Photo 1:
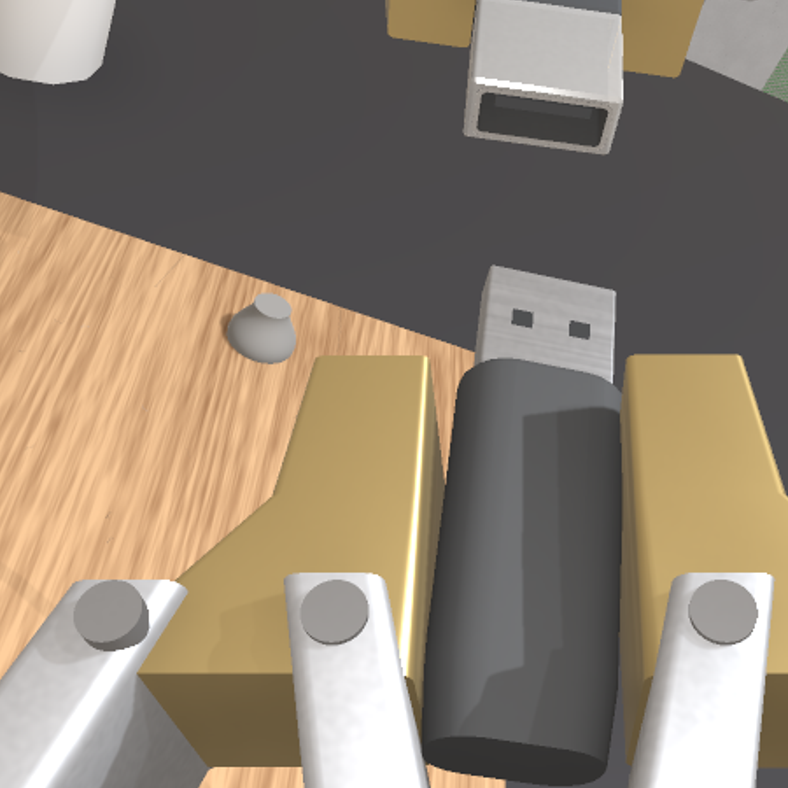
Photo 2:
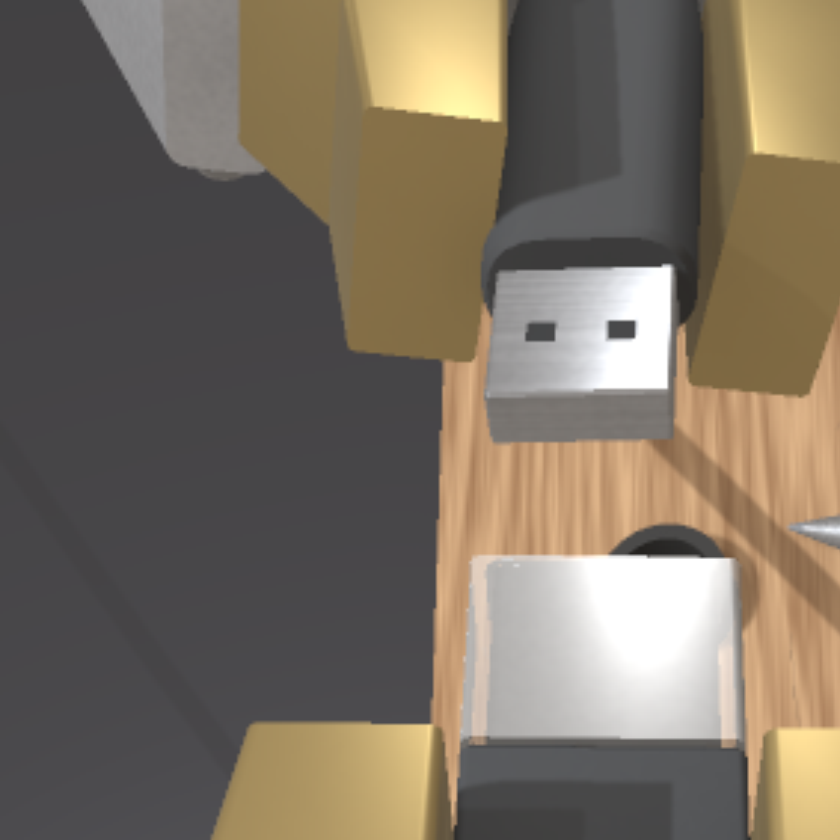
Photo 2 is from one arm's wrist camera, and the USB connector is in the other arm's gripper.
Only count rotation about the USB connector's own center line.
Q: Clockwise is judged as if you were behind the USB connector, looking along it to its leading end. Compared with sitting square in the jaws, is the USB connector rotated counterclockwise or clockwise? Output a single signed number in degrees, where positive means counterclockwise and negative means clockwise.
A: -13.5

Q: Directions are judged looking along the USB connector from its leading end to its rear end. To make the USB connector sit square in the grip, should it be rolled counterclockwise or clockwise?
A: clockwise
